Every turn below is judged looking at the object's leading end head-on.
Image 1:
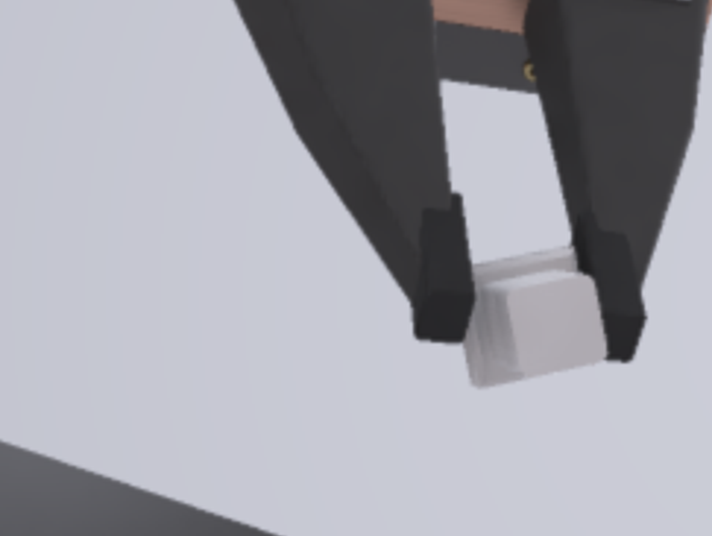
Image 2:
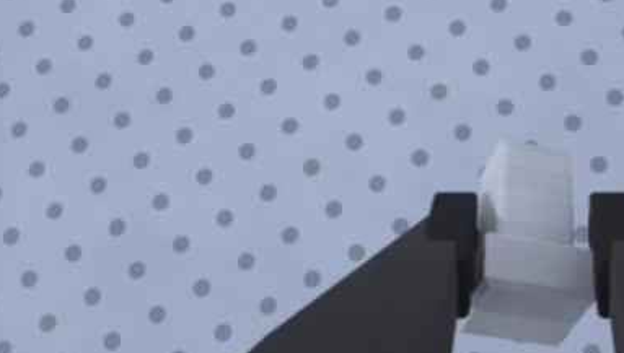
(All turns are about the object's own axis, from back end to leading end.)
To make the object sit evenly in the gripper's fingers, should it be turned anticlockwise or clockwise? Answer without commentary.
clockwise
